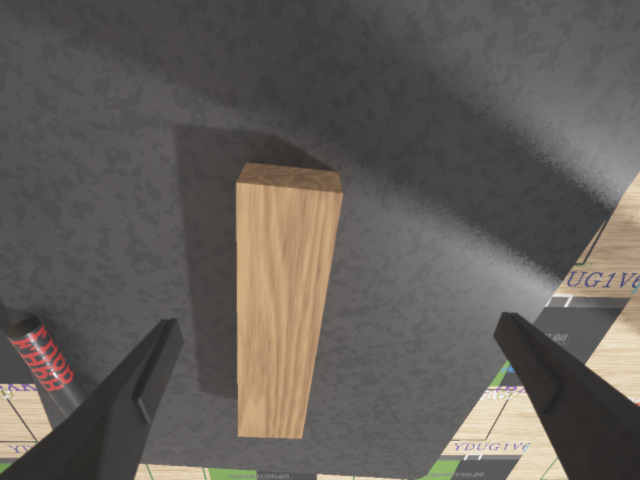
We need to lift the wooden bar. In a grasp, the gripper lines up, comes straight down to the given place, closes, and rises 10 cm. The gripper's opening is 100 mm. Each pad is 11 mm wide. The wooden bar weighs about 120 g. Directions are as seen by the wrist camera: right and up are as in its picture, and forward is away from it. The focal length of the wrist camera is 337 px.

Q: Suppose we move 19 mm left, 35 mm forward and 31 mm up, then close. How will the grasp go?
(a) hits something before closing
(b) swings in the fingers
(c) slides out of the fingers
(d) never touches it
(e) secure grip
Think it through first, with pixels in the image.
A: Open fingertips: [169, 231] and [407, 229]
Their height above the table: 31 mm
Way in: clear.
Between the pads: nothing. They close 5 mm short of it.
Answer: d

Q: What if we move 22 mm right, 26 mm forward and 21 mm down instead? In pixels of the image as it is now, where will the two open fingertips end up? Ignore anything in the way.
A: [265, 366] and [517, 360]

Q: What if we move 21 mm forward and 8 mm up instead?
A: [204, 294] and [468, 289]

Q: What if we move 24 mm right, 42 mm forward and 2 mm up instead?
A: [276, 299] and [501, 295]

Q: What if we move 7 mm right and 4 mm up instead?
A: [202, 315] and [517, 310]
